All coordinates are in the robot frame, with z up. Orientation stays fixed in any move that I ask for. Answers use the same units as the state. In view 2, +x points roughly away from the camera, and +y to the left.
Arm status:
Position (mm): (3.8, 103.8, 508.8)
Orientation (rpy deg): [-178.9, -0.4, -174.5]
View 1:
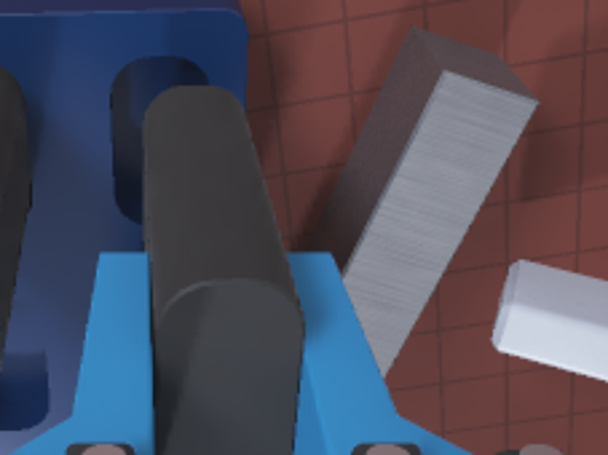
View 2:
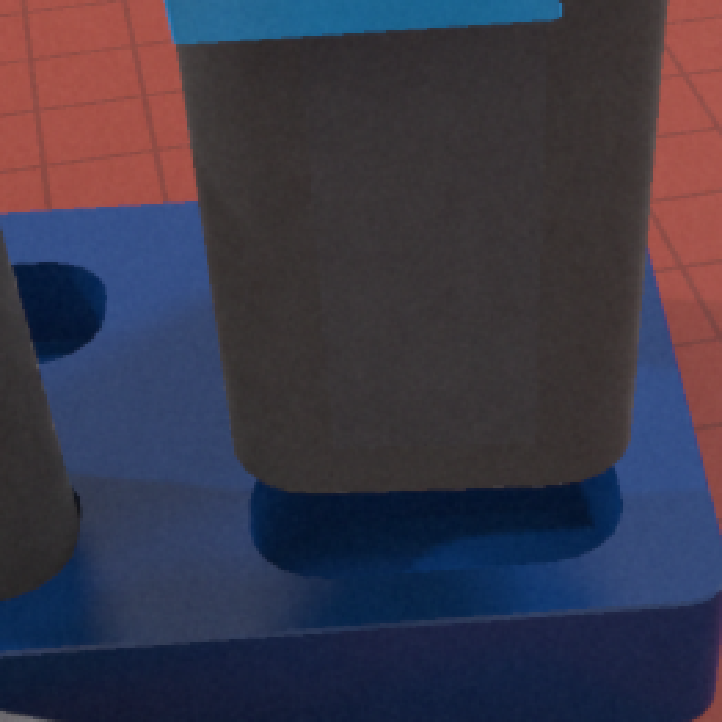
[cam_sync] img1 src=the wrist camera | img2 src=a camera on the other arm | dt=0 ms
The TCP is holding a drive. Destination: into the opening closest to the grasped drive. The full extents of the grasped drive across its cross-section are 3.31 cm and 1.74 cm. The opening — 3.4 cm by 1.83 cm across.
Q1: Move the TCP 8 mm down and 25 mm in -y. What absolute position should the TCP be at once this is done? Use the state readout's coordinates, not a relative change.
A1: (3.8, 78.8, 500.8)
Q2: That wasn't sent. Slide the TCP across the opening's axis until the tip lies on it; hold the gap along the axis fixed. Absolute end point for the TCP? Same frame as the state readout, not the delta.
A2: (8.8, 104.4, 508.8)
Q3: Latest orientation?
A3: [-178.9, -0.4, -174.5]
